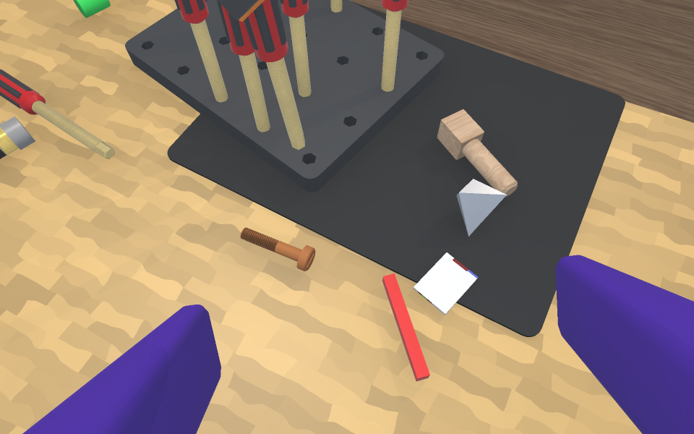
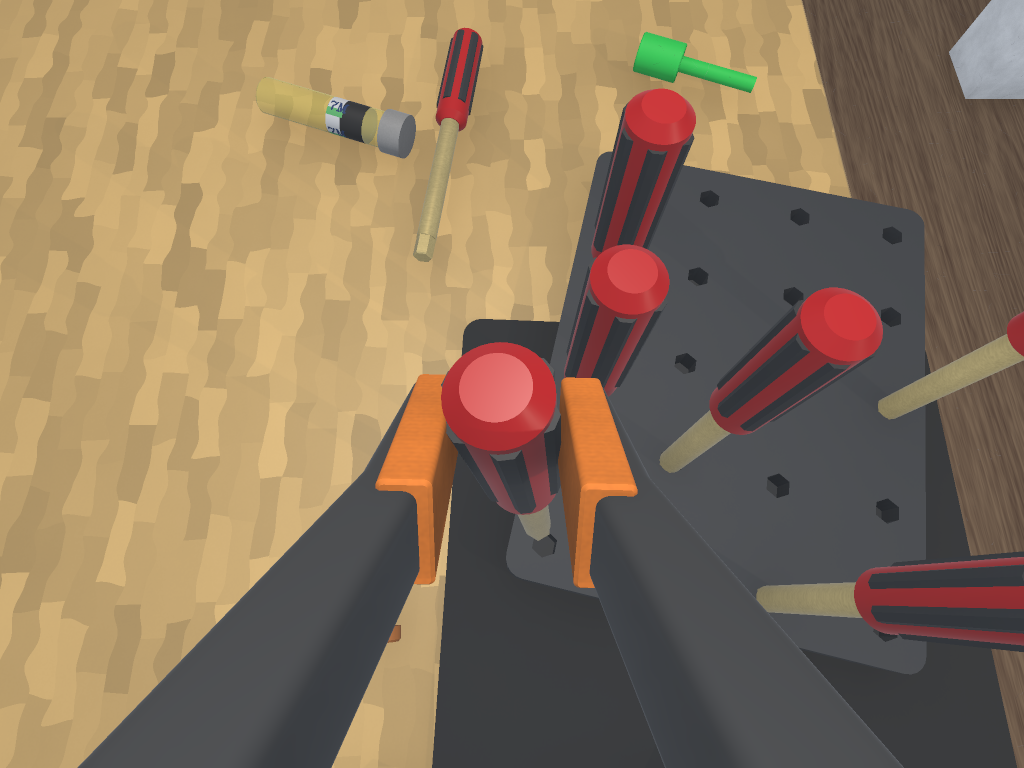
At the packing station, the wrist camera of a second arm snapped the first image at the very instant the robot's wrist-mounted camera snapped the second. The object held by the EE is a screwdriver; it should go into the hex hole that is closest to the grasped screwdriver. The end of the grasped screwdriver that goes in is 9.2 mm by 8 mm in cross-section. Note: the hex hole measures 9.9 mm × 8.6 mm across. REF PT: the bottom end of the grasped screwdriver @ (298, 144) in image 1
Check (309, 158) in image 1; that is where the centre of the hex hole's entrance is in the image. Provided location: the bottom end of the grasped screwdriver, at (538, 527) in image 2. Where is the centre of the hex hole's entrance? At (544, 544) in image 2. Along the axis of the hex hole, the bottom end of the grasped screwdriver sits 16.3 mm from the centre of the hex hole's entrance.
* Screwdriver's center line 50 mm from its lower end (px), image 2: (530, 502)
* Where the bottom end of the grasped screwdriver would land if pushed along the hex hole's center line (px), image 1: (301, 159)
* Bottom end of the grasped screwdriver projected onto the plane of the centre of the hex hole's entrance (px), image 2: (535, 532)
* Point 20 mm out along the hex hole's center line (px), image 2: (548, 539)
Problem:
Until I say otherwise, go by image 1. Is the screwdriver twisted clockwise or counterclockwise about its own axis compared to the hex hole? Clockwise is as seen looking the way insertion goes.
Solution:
Counterclockwise
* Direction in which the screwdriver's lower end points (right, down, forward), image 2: [0.08, 0.36, 0.93]
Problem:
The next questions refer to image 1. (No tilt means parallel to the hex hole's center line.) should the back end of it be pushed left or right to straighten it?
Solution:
right
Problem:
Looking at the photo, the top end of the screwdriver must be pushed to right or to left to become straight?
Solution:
right
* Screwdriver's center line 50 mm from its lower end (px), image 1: (283, 91)
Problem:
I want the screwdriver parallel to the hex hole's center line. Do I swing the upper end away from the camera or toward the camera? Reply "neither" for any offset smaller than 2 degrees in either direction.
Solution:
Away
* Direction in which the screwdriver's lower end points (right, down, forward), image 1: [0.08, 0.44, 0.89]
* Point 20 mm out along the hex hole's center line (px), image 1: (306, 139)
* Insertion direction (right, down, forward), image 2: [-0.01, 0.34, 0.94]
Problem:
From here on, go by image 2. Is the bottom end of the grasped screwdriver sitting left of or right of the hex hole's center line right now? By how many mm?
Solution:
Left, 3.2 mm
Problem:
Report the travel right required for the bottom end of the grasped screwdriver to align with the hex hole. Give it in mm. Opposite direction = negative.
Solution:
3.2
